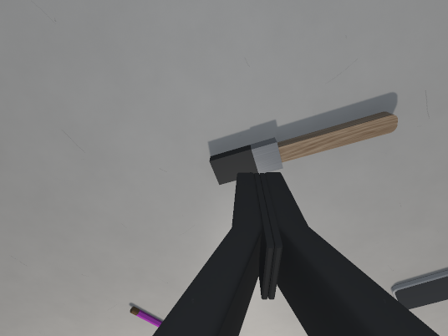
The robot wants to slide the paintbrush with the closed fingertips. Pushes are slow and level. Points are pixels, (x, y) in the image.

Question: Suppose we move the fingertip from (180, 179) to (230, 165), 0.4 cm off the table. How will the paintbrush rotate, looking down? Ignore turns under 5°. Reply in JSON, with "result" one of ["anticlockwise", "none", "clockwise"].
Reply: {"result": "none"}

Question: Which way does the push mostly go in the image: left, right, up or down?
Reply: right
